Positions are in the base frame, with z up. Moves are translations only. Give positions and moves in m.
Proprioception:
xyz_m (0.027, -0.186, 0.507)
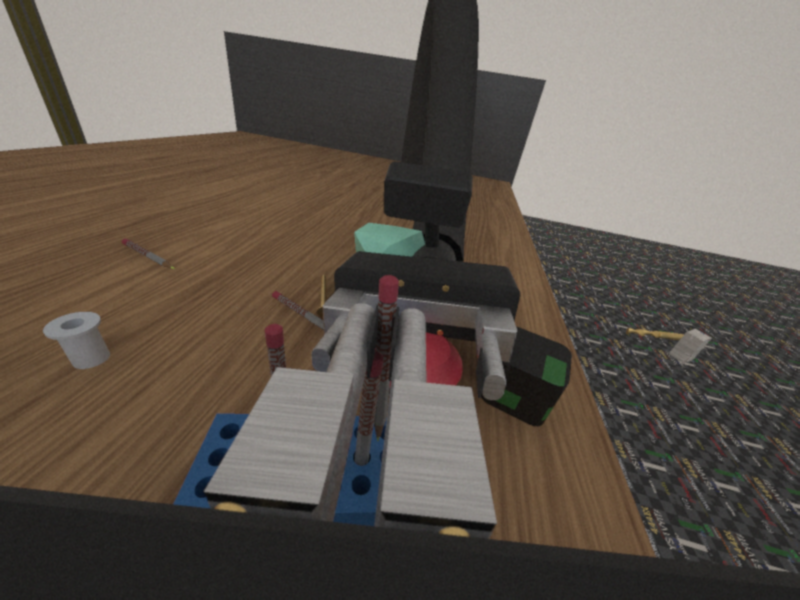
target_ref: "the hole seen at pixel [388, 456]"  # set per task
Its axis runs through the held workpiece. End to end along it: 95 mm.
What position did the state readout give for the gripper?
(0.027, -0.186, 0.507)

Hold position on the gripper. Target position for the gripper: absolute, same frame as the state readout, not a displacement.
(0.027, -0.186, 0.507)

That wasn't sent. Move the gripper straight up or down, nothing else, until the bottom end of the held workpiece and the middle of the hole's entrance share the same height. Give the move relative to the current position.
(0.000, 0.000, -0.009)
